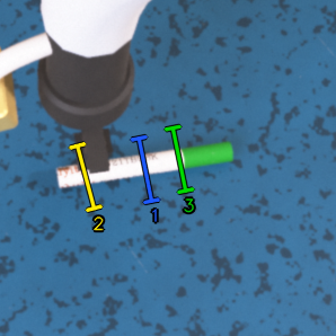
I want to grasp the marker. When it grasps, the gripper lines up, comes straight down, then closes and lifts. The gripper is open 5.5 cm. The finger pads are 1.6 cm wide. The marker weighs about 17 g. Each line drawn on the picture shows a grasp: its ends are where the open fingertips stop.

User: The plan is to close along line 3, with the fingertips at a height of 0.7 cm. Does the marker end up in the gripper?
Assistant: Yes.
